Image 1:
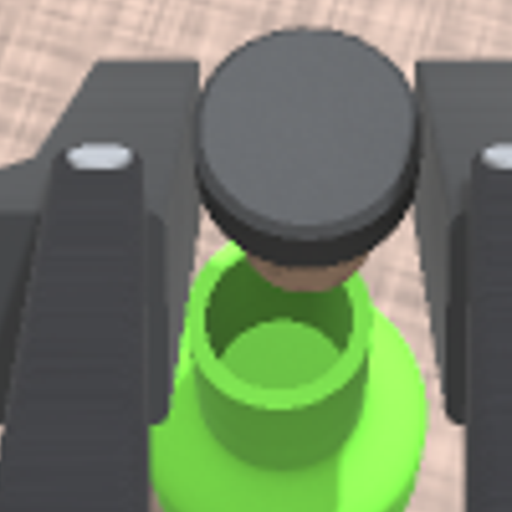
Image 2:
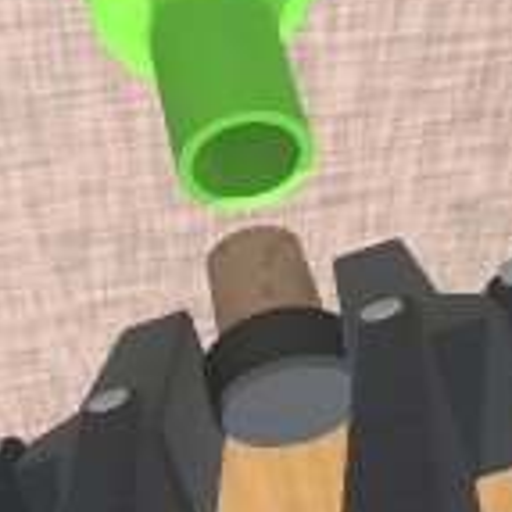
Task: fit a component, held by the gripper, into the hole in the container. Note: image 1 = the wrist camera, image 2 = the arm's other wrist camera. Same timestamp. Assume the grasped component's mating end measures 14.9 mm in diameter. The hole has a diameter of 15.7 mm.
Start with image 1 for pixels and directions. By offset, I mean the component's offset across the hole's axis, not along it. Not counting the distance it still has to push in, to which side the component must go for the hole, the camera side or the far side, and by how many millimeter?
To the camera side, 5.1 mm.
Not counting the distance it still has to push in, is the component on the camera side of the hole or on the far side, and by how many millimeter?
On the far side, 5.1 mm.
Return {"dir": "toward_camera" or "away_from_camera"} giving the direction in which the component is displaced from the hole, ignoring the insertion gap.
{"dir": "away_from_camera"}
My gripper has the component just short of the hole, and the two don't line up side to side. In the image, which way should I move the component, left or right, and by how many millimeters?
Left, 3.1 mm
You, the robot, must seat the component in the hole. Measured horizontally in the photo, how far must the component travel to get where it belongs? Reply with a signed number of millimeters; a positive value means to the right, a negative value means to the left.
-3.1 mm
